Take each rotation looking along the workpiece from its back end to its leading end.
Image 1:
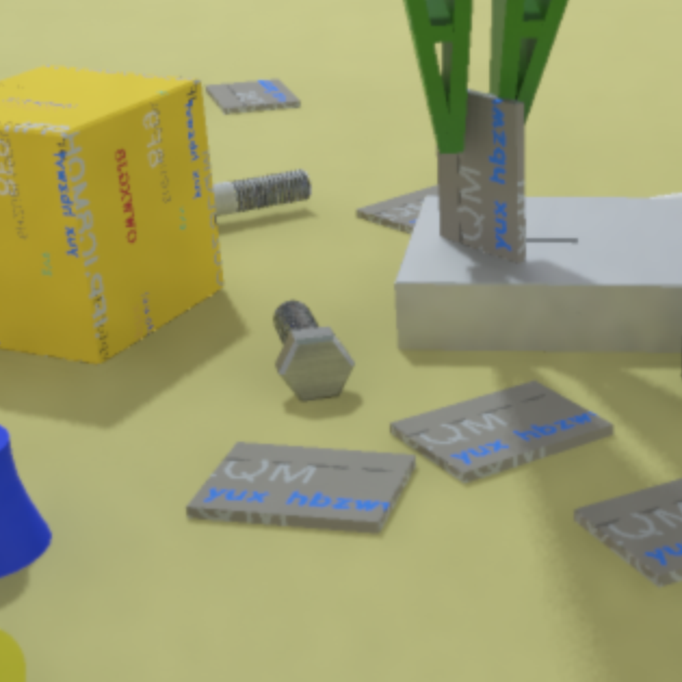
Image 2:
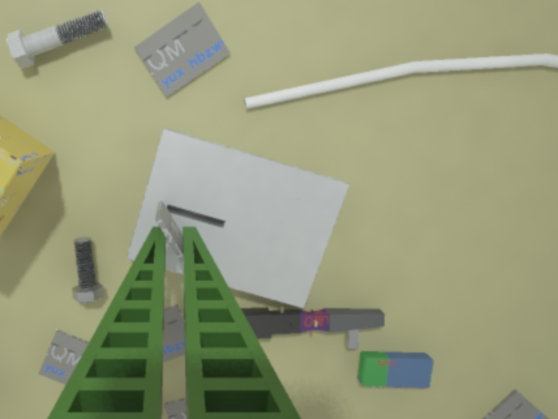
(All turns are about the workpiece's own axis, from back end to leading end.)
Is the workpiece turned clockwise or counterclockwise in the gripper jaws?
counterclockwise
